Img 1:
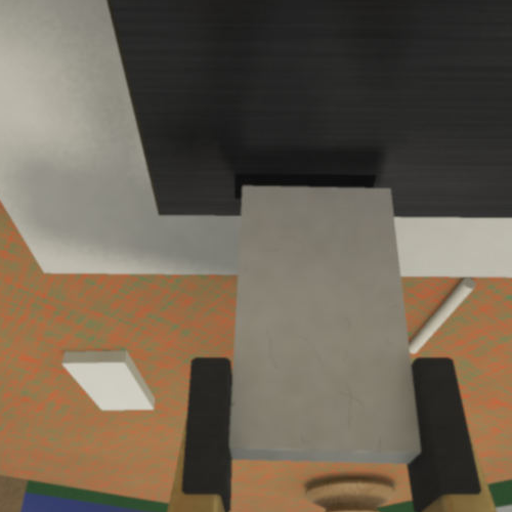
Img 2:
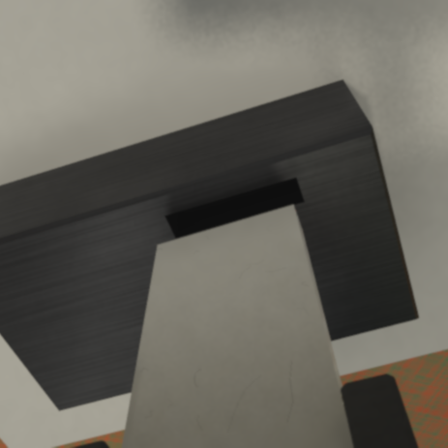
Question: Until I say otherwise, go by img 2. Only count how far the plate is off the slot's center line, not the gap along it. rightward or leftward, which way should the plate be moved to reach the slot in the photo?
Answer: rightward

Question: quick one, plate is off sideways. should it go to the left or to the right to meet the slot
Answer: to the right

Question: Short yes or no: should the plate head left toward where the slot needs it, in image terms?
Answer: No

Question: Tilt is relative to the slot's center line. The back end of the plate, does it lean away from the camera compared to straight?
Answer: No

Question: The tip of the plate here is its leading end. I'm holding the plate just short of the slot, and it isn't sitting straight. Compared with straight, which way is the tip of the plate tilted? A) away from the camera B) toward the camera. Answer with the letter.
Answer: A

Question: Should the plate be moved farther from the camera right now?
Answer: No

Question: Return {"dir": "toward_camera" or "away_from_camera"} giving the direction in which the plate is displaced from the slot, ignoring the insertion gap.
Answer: {"dir": "away_from_camera"}
